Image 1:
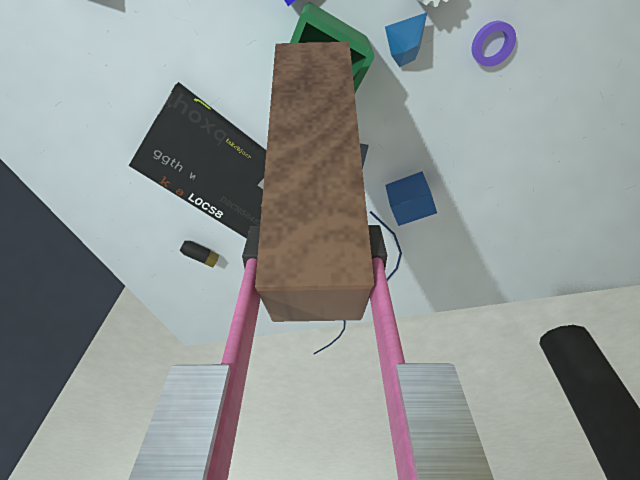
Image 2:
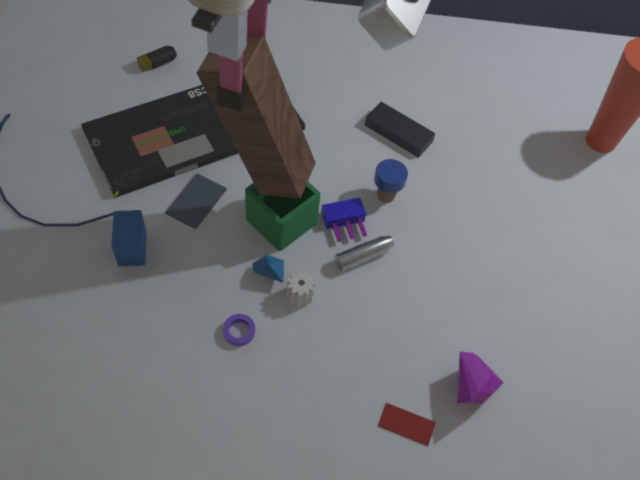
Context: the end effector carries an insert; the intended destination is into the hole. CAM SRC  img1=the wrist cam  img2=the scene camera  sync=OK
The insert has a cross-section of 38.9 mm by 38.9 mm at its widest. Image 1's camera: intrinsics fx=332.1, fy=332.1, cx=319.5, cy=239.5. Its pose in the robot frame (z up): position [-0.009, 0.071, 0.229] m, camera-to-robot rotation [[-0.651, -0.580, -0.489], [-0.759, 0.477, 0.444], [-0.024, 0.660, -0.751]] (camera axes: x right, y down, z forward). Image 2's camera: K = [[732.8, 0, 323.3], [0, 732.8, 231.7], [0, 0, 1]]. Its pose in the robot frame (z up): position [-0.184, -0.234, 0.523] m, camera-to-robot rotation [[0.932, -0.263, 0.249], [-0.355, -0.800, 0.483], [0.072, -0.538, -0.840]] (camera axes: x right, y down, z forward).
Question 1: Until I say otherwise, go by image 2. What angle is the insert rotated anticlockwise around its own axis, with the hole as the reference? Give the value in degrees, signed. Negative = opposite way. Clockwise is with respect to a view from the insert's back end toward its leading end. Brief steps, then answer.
Across its leading end, its midline runs from [268, 177] to [307, 181]
Matched to the hole, that would run from [274, 169] to [302, 188]
So it's rolled about 27° anticlockwise
=> 27
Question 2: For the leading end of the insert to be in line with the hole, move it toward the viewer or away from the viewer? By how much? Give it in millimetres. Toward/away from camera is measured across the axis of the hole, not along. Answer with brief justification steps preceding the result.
Image 2: leading end at [288, 179], hole at [282, 191]
Image 1: leading end at [313, 75], hole at [322, 73]
Let g be the gap along the axis, d the offset away from image 2's camera, and s the offset to the right in image 2
s ≈ 3.8 mm
In image 2 it looks 11.1 mm out along the axis: 0.58 g + 0.81 d = 11.1
In image 1 it looks -4.9 mm across the axis (right is positive): -0.92 d - 0.4 s = -4.9
Solving: g = 14.0 mm, d = 3.7 mm
=> Toward, 3.7 mm
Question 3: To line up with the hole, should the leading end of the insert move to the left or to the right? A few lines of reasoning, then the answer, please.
Leading end at [288, 179], hole at [282, 191]
Gap along the axis ≈ 13.9 mm
Pushed straight in, it lands at [287, 188]
Its miss has a component of 4.4 px to the right
Scale that way ≈ 1.16 px/mm
Offset = 4.4 / 1.16 = 3.8 mm
=> Left
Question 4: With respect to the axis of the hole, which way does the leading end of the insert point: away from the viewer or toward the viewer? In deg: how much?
Toward, 4°
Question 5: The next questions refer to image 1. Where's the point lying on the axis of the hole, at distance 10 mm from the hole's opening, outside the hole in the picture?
[321, 77]
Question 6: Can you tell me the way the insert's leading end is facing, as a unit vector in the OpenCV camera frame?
[-0.02, -0.87, 0.49]
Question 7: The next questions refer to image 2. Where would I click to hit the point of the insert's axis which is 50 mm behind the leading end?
[269, 139]
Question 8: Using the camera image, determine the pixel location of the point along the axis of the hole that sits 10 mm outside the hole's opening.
[283, 185]
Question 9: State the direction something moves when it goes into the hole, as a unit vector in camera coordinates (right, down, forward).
[-0.07, 0.54, 0.84]
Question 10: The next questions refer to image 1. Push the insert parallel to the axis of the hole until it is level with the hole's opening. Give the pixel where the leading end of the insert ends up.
[314, 68]
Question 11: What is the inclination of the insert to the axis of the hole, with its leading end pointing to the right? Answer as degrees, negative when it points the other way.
-2
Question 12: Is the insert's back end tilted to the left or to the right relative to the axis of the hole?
Right
